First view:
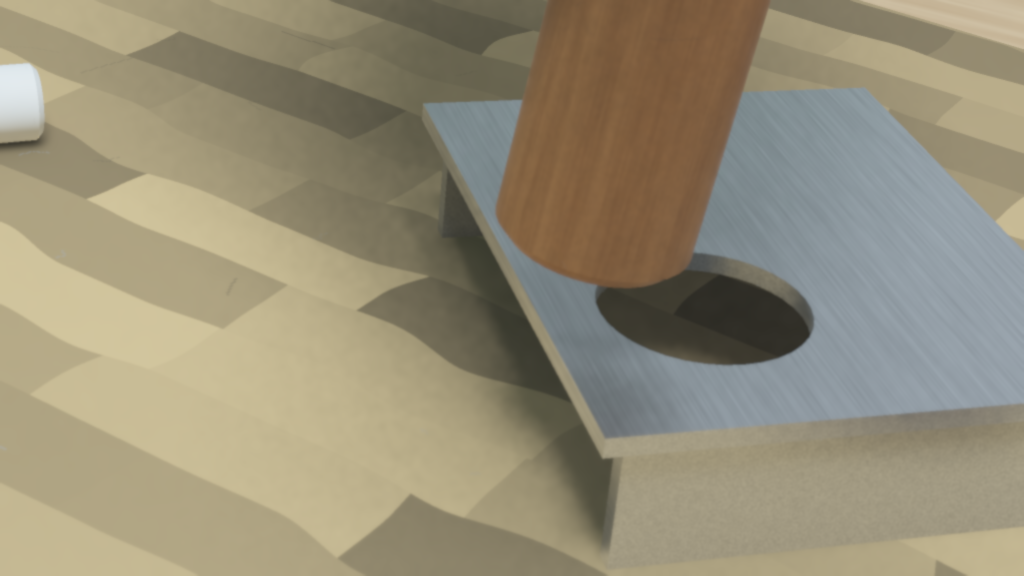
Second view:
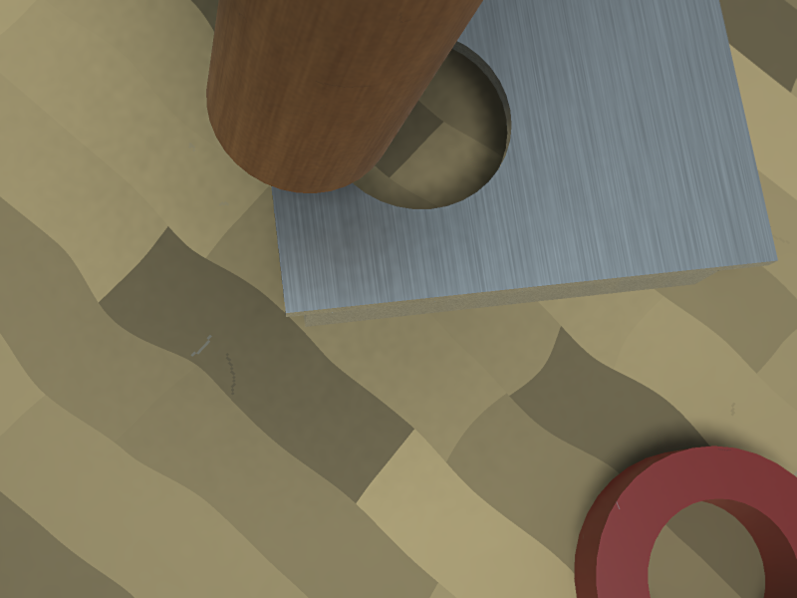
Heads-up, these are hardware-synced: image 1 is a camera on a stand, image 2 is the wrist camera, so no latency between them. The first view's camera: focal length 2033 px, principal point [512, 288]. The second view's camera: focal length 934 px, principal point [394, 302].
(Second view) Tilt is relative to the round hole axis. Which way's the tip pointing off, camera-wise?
Toward the camera.

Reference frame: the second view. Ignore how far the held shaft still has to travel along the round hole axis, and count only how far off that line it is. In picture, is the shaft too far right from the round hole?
No

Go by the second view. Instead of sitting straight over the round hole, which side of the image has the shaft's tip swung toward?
Left

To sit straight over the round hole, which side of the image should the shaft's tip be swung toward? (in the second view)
Right

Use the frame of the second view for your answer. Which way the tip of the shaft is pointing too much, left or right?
It points too much to the left.

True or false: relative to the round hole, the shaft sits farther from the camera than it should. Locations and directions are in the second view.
False
